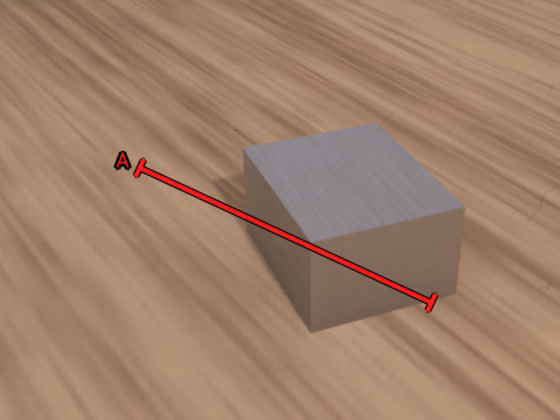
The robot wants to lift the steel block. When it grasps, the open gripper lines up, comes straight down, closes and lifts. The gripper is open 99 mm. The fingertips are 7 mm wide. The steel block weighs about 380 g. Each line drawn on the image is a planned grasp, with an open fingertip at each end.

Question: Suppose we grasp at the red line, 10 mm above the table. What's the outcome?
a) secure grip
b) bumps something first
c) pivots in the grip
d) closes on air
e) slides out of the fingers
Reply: e
